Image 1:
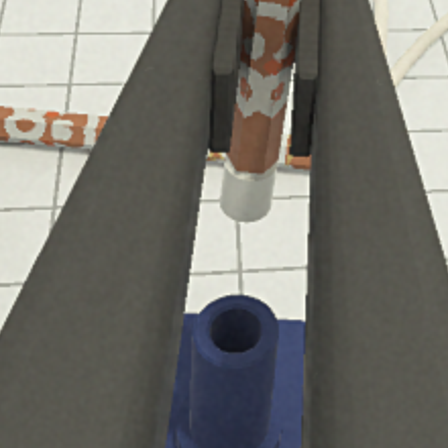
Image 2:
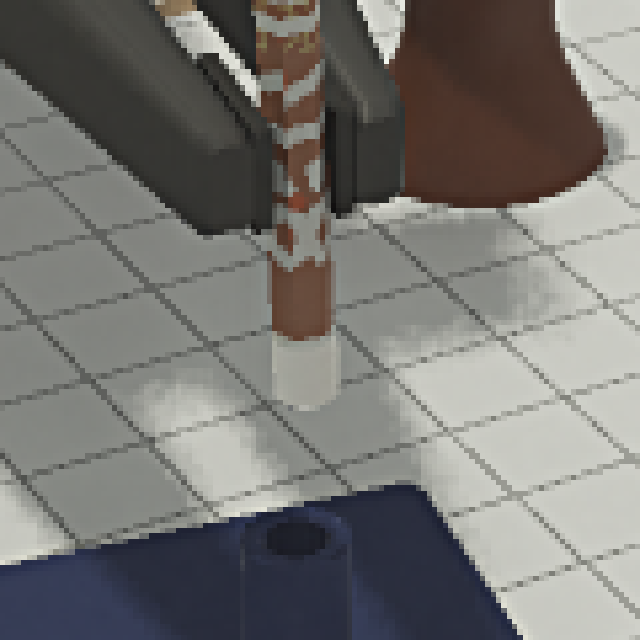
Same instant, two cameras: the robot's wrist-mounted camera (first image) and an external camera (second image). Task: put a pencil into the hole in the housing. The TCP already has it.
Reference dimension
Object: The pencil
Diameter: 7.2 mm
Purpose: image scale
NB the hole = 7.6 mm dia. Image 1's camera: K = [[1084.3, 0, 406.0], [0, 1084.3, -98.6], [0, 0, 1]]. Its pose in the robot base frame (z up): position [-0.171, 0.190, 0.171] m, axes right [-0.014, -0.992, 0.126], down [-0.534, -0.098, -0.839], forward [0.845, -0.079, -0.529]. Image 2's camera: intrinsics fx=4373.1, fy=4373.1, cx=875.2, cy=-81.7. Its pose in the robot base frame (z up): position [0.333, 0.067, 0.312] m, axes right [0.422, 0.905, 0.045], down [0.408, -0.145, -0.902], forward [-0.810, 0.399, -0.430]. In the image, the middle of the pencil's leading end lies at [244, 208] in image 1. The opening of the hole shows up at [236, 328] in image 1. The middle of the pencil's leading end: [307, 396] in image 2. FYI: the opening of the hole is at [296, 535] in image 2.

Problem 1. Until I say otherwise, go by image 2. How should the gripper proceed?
Swing the pencil's top 3° away from the viewer, pivoting on its leading end. Shift the pencil 1 mm to the left and 4 mm away from the viewer. Then slide it straight in.
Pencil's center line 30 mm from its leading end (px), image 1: [268, 37]
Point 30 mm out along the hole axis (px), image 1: [245, 185]
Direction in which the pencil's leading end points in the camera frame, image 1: [-0.17, 0.86, 0.48]
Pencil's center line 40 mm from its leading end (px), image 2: [291, 89]
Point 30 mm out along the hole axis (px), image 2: [293, 308]
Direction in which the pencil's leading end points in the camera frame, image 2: [-0.02, 0.87, 0.49]
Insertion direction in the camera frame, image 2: [-0.05, 0.90, 0.43]
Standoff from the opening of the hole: 21 mm
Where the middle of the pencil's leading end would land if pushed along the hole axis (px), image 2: [309, 554]
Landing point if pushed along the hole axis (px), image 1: [238, 304]
